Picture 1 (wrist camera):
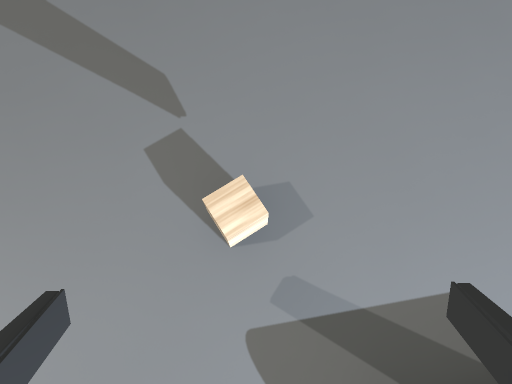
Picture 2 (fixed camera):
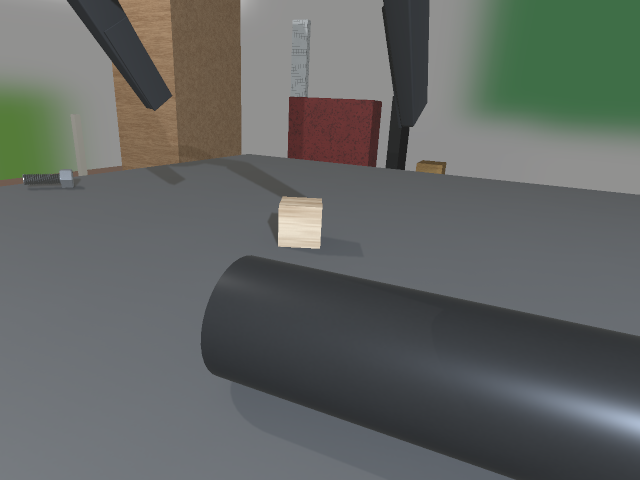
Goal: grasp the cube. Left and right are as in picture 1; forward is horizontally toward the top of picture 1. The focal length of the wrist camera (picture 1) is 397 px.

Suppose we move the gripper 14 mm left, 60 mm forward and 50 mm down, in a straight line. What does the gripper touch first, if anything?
Nothing
